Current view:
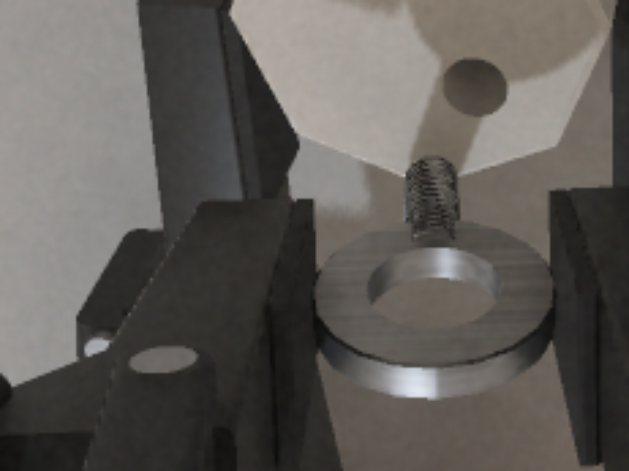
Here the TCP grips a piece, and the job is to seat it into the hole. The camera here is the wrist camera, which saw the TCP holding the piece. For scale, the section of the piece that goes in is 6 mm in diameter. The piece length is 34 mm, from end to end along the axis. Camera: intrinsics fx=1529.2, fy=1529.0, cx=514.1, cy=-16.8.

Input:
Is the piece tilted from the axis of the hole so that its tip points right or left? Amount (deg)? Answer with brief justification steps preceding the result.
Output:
Tip at (431, 178)
30 mm back along its center line: (436, 354)
If it were straight, that would be at (368, 354)
The difference has a component of 64.0 px right
At about 10.98 px/mm, that's 64.0 / 10.98 = 5.8 mm
Its tail end leans asin(5.8 / 30) = 11° that way, so its tip points left
Answer: 11 degrees left
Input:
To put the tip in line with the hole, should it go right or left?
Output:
right
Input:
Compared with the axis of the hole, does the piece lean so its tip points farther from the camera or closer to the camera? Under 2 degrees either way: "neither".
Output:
farther
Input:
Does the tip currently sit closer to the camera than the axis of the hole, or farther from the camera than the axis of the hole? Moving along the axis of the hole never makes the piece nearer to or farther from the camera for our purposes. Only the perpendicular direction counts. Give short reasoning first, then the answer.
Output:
Tip at (431, 178), hole at (474, 87)
Gap along the axis ≈ 0.7 mm
Pushed straight in, it lands at (432, 174)
Its miss has a component of 96.0 px farther from the camera
Scale that way ≈ 7.9 px/mm
Offset = 96.0 / 7.9 = 12.2 mm
Answer: farther
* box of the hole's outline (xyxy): [442, 58, 507, 116]
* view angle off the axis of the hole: 31 degrees
